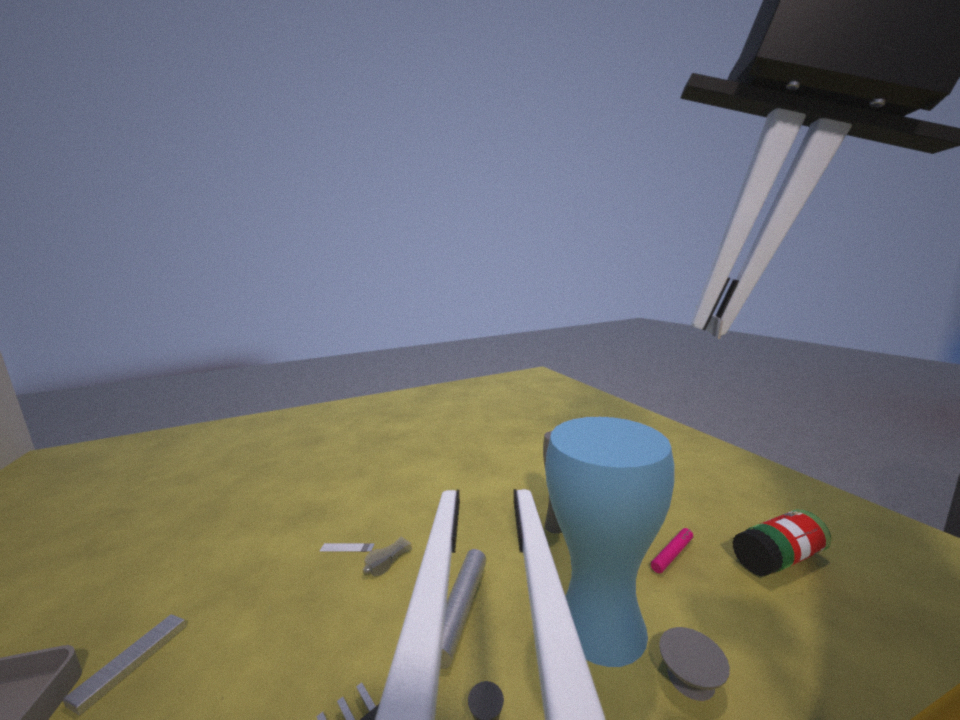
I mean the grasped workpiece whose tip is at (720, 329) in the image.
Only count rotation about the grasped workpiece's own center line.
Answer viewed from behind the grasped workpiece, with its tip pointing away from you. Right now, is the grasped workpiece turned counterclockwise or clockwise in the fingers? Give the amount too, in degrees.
Clockwise, 17°
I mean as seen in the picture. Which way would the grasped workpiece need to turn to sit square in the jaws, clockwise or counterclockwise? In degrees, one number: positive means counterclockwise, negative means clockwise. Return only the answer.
-17
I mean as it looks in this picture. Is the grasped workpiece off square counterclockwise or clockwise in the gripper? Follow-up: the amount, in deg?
Counterclockwise, 17°
